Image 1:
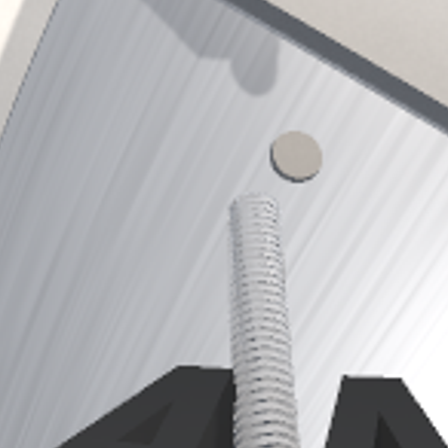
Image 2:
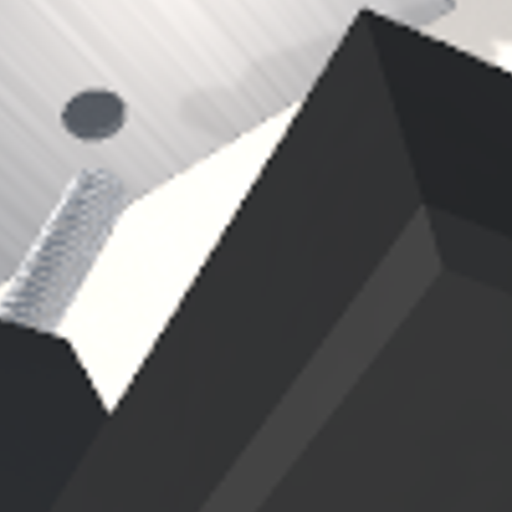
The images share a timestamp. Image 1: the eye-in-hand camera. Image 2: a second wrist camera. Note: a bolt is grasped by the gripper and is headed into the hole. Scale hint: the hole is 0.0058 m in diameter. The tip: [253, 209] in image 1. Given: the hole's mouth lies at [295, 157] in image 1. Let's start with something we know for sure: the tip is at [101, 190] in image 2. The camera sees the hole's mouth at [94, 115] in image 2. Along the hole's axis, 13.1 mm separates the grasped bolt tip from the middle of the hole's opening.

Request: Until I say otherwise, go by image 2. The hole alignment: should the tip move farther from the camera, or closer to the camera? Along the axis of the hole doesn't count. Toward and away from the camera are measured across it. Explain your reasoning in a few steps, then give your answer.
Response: Image 2: tip at [101, 190], hole at [94, 115]
Image 1: tip at [253, 209], hole at [295, 157]
Let g be the gap along the axis, d the offset away from image 2's camera, and s the offset to the right in image 2
s ≈ -0.4 mm
In image 2 it looks 6.2 mm out along the axis: 0.59 g + 0.8 d = 6.2
In image 1 it looks 6.3 mm out along the axis: 0.34 g - 0.84 d - 0.42 s = 6.3
Solving: g = 13.2 mm, d = -2.0 mm
So: farther

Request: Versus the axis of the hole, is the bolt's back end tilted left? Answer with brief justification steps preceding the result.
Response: Tip at [101, 190]
10 mm back along its center line: [54, 270]
If it were straight, that would be at [113, 271]
The difference has a component of 57.9 px left
At about 12.95 px/mm, that's 57.9 / 12.95 = 4.5 mm
Its back end leans asin(4.5 / 10) = 27° that way, so its tip points right
So: yes

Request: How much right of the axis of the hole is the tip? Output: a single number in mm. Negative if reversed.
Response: -0.4
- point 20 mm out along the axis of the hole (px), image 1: [251, 223]
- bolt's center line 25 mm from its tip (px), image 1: [266, 437]
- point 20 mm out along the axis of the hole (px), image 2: [116, 263]
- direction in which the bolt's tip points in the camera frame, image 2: [0.37, -0.74, 0.56]
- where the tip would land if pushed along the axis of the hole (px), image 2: [87, 98]
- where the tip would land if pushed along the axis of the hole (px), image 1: [282, 168]

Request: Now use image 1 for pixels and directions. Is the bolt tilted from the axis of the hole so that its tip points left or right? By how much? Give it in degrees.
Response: left, 12 deg

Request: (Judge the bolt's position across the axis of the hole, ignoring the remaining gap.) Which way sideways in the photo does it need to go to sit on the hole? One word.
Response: right

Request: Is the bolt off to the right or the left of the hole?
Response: It's off to the left.
